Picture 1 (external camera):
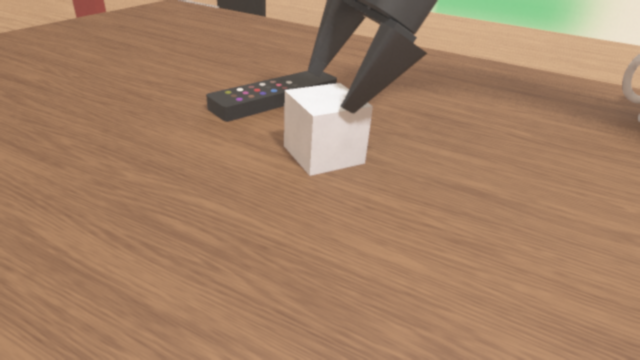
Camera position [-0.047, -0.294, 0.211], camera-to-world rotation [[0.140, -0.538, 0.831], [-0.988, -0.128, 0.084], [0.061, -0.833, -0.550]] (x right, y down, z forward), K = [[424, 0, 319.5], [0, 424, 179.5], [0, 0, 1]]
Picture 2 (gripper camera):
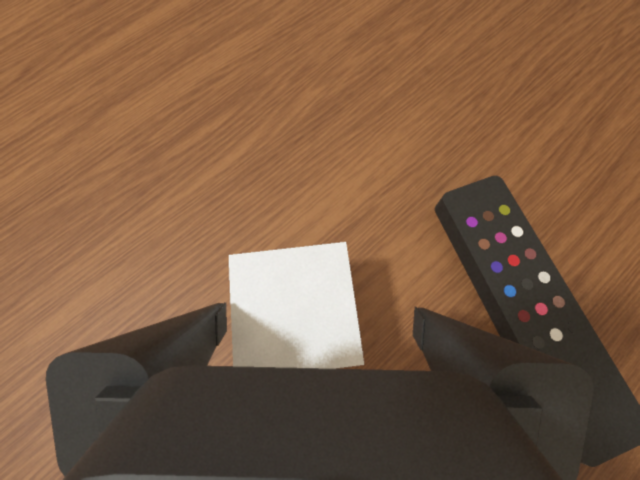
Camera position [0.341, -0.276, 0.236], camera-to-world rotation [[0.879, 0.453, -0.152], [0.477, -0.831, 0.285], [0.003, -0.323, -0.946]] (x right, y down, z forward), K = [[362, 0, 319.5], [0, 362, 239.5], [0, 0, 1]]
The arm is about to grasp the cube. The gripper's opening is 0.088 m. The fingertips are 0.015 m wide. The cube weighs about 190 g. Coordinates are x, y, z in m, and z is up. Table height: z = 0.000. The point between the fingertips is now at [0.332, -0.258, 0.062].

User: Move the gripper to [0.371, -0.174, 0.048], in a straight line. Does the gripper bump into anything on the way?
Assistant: Yes

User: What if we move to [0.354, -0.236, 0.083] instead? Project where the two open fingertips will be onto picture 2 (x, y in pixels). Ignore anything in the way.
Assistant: [288, 289] and [495, 294]

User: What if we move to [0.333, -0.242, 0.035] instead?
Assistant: [256, 297] and [415, 301]

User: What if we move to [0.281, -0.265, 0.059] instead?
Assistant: [134, 278] and [312, 282]

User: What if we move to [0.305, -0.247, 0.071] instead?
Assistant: [186, 265] and [374, 269]
